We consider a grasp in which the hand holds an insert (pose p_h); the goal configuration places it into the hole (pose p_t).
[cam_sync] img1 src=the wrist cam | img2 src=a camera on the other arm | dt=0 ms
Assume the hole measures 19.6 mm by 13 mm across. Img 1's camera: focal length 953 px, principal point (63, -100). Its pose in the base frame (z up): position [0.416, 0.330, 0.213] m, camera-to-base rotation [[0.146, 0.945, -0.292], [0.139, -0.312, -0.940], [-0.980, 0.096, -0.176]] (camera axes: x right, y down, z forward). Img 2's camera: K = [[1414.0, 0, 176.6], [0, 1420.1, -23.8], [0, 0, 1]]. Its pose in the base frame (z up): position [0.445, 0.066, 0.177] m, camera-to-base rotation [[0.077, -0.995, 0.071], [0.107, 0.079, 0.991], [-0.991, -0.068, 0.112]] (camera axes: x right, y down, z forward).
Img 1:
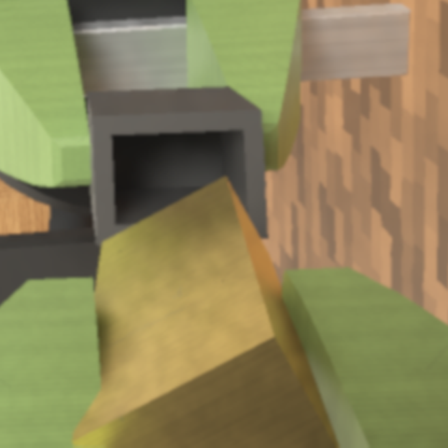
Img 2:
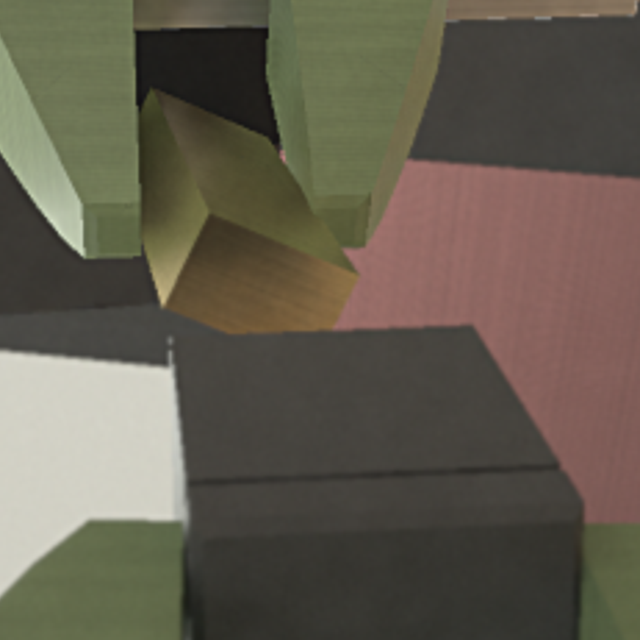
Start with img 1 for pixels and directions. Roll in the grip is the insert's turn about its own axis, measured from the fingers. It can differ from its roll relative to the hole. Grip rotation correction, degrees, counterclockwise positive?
-27°
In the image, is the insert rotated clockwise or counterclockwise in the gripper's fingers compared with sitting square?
counterclockwise
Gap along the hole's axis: 24.1 mm
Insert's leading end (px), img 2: (262, 291)
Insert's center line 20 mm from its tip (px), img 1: (192, 314)
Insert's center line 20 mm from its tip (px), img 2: (227, 219)
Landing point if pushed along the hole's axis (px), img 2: (293, 401)
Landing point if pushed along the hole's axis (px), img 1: (164, 200)
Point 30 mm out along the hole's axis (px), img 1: (211, 234)
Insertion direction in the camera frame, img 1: [0.00, 0.07, 1.00]
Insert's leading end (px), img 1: (185, 248)
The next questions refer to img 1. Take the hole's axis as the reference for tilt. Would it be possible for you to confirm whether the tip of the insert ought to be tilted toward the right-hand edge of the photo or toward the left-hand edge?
It ought to be tilted toward the left-hand edge.
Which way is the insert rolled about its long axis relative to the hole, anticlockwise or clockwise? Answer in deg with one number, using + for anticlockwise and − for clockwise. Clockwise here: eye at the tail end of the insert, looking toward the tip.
27
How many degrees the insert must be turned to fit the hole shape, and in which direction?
27° clockwise
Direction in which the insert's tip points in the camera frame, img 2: [0.14, 0.19, -0.97]
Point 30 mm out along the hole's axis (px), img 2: (279, 298)
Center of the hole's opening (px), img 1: (179, 177)
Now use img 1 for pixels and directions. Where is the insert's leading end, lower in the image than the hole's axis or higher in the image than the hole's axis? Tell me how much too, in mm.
Lower, 3.3 mm
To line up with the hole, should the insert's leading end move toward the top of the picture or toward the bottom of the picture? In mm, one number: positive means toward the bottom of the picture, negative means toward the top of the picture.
-3.3
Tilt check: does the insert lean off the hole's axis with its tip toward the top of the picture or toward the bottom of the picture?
Up
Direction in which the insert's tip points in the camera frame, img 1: [0.09, 0.03, 1.00]
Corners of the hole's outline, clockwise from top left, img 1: (111, 134), (243, 129), (248, 219), (115, 225)
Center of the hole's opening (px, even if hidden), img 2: (322, 436)
